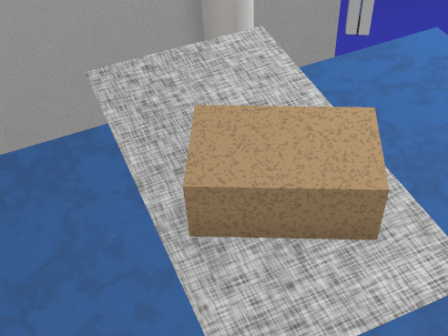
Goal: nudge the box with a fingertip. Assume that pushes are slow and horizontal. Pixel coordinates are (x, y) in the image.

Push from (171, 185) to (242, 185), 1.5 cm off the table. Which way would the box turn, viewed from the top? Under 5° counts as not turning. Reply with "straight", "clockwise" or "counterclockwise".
straight
